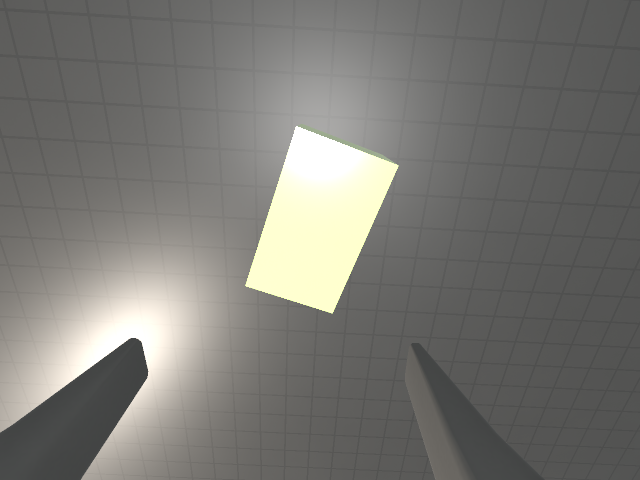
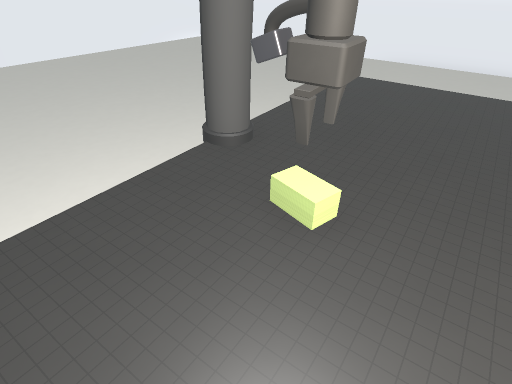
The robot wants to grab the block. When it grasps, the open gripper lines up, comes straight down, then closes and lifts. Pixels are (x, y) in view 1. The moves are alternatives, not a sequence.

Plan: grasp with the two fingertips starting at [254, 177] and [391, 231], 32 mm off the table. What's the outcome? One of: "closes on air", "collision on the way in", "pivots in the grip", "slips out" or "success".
success

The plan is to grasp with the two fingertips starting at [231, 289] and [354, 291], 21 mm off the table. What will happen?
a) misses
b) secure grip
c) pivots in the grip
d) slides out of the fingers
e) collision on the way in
d

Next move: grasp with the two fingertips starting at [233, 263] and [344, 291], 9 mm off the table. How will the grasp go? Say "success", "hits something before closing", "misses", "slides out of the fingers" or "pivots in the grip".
slides out of the fingers

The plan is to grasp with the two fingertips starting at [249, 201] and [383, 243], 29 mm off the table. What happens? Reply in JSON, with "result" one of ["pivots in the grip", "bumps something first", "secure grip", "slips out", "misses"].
{"result": "secure grip"}

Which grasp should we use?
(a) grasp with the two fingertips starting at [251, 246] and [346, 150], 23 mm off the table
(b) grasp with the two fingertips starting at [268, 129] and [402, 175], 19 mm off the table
(b)

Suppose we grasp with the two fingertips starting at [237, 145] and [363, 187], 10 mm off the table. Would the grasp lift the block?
No

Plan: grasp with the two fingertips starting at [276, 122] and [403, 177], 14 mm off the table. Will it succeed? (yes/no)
yes

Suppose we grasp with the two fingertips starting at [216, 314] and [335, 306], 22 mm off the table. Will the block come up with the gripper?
No.

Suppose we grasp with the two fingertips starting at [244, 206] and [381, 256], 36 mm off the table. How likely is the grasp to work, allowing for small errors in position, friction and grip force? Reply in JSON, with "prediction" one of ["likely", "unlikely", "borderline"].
{"prediction": "borderline"}
